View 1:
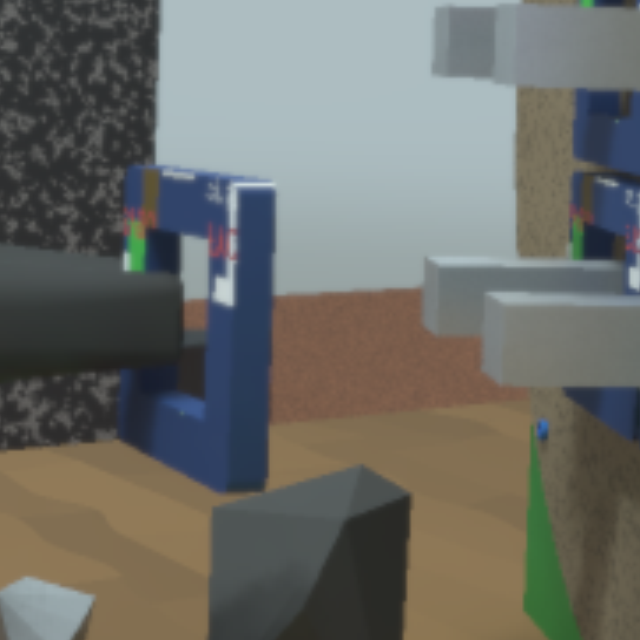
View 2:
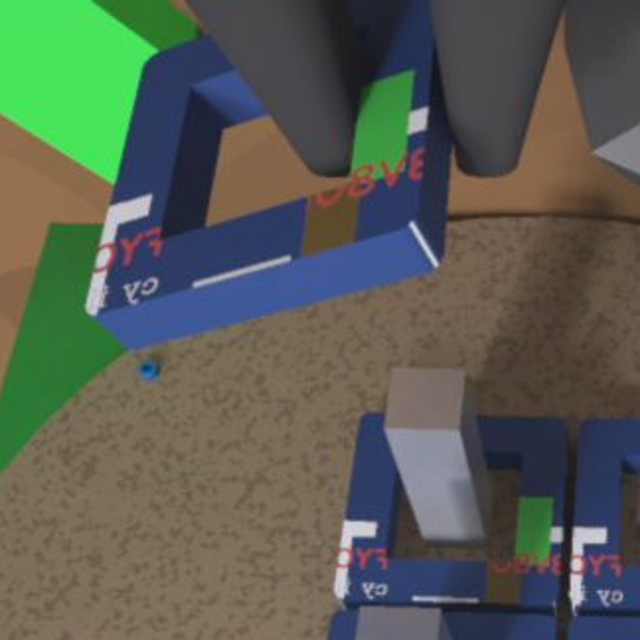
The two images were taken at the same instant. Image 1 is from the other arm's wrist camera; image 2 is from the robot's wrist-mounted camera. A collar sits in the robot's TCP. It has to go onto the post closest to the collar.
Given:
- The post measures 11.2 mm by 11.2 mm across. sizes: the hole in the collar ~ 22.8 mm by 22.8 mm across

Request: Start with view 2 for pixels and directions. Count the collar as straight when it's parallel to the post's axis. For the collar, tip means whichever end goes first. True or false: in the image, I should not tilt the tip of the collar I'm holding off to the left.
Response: False
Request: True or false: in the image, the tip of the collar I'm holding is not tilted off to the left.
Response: True
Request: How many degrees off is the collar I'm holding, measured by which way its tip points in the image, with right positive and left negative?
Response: 16°
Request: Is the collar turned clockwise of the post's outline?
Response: No.
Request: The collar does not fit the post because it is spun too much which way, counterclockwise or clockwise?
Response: counterclockwise
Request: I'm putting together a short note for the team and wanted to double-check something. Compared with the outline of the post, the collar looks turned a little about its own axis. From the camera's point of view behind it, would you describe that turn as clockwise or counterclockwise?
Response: Counterclockwise
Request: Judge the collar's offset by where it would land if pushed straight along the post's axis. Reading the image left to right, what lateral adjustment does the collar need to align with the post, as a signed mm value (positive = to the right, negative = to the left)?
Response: +7.1 mm
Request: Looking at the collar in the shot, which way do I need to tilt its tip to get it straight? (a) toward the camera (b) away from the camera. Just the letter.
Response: b
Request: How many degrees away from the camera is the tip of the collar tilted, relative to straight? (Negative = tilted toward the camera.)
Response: -6°
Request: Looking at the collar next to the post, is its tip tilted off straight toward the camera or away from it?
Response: Its tip is tilted off toward the camera.
